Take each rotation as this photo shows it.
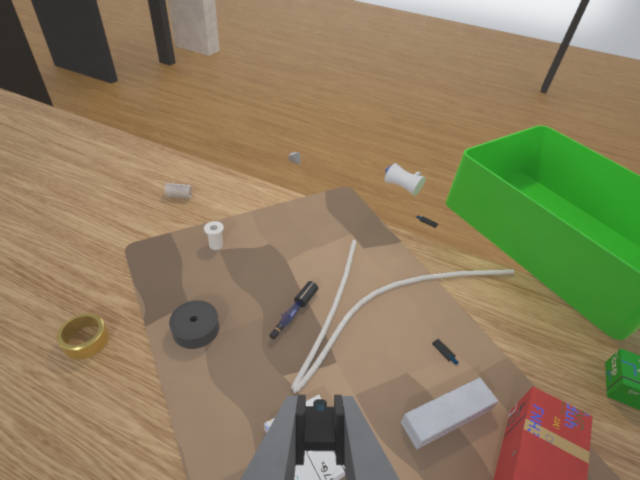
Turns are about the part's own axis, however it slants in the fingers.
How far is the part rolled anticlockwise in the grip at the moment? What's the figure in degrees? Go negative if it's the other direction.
-1
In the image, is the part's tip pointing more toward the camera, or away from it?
away
